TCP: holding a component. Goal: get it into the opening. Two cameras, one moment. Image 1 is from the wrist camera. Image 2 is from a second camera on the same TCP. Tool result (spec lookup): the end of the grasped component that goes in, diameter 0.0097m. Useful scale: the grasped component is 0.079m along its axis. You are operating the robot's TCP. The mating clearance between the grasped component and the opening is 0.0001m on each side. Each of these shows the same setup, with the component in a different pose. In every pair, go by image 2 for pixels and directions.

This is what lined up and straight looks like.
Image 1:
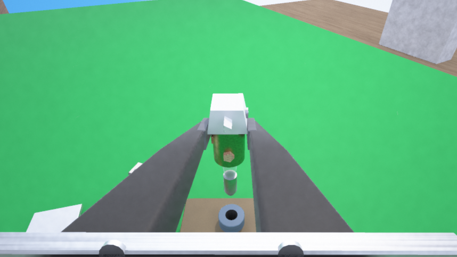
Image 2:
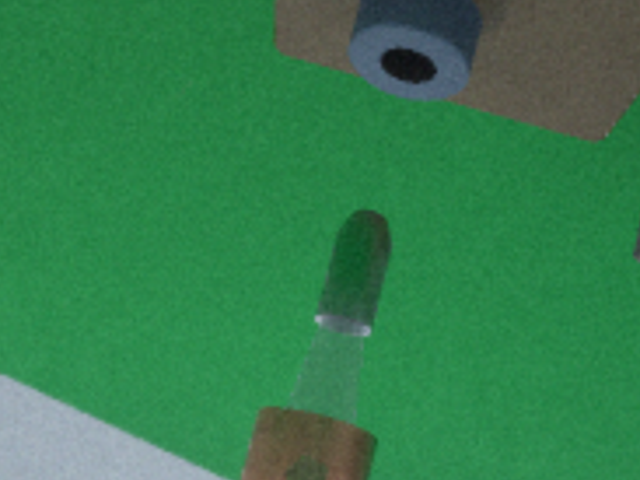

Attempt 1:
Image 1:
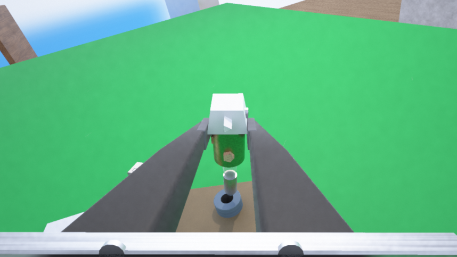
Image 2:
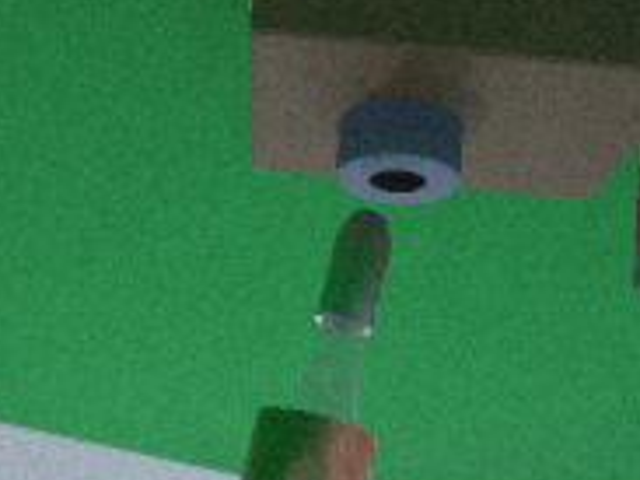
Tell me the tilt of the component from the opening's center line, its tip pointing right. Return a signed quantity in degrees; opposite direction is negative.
+10.3
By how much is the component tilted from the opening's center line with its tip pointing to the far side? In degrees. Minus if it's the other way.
+3.5
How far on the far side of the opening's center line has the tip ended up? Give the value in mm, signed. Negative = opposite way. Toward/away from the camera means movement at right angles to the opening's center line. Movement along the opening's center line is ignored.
-2

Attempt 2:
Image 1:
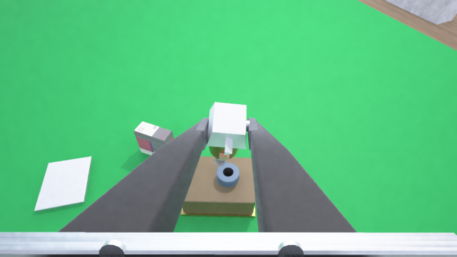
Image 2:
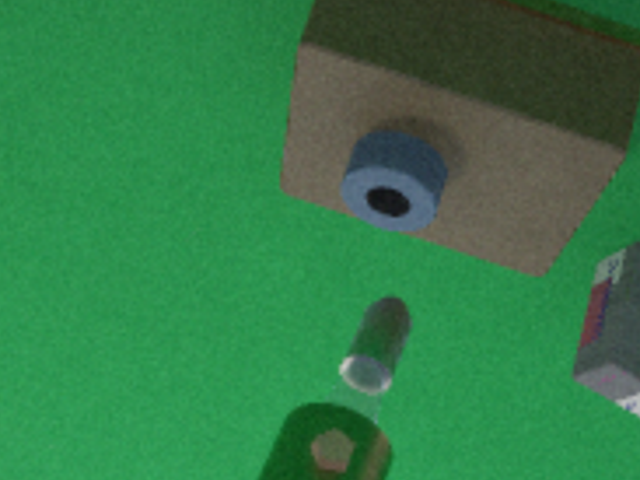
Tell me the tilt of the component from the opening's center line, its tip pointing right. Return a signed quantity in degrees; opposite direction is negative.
+4.5
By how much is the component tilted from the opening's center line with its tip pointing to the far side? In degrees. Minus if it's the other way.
+17.4
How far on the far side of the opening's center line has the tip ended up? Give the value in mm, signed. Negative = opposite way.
-9

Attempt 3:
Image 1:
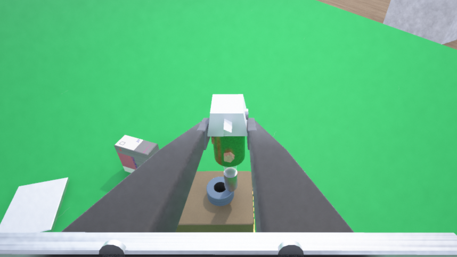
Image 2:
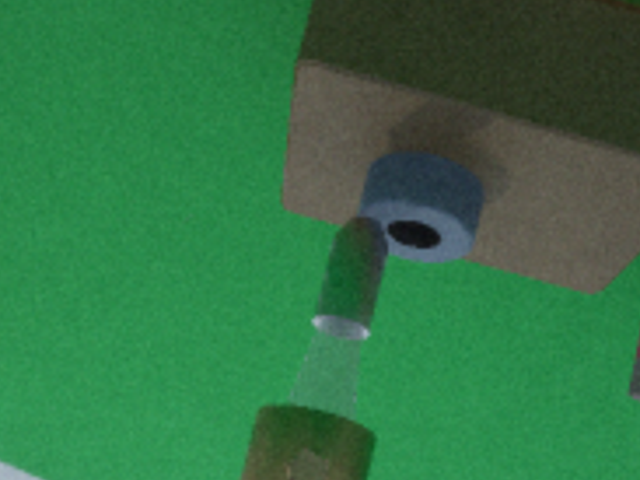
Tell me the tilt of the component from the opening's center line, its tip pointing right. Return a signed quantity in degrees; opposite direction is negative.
-0.2
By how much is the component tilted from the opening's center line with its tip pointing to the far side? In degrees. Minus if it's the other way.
0.0
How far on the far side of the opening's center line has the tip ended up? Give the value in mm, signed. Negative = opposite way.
-4

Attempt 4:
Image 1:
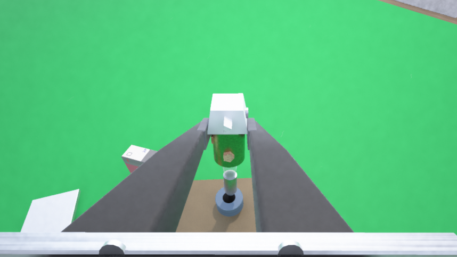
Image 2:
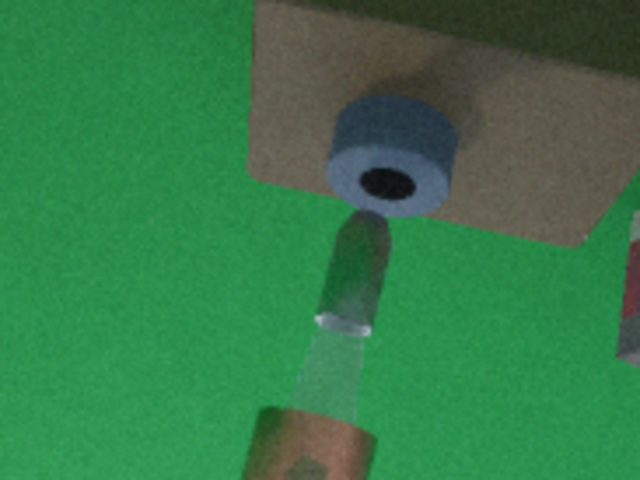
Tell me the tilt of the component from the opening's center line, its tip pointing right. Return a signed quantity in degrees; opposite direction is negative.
+3.8
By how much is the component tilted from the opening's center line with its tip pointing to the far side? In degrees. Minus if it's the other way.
-6.6
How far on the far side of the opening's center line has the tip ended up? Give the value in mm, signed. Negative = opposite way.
0
